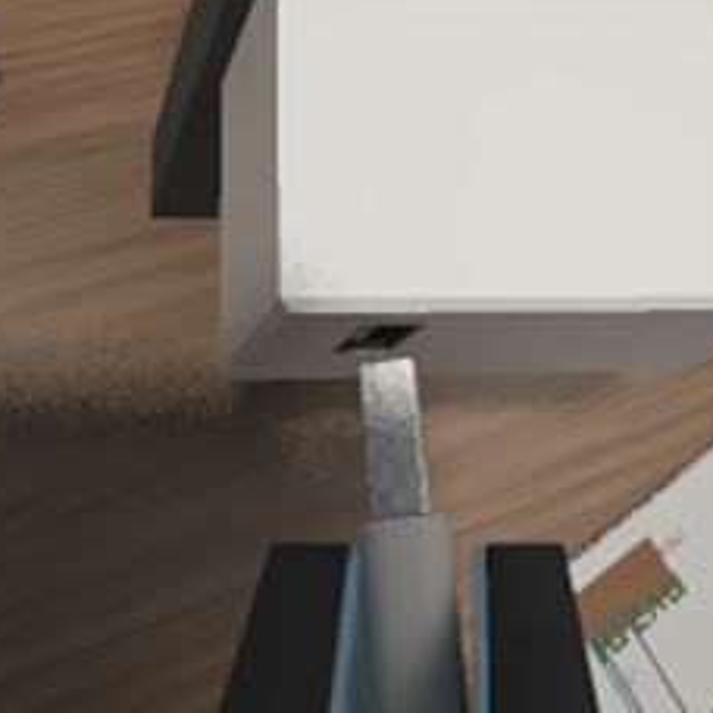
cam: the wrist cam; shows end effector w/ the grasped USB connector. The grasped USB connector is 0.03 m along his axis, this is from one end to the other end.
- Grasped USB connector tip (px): (389, 373)
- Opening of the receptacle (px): (377, 338)
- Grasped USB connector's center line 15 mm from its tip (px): (407, 567)
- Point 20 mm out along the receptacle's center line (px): (386, 590)
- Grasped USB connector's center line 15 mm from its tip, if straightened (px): (397, 568)
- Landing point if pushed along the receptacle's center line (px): (387, 331)

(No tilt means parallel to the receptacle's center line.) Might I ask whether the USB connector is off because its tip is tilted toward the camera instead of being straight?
No

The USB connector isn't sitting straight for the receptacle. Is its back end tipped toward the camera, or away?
Toward

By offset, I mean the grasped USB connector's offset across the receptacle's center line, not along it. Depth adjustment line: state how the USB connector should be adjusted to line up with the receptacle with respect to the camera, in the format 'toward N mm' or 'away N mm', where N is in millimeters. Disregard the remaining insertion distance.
away 3.1 mm

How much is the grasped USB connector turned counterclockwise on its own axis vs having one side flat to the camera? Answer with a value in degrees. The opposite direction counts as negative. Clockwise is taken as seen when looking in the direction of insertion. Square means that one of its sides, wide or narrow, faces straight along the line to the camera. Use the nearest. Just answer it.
2

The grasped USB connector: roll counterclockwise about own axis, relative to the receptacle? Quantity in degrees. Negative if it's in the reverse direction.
17

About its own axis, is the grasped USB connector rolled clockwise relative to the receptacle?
No
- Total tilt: 4 deg
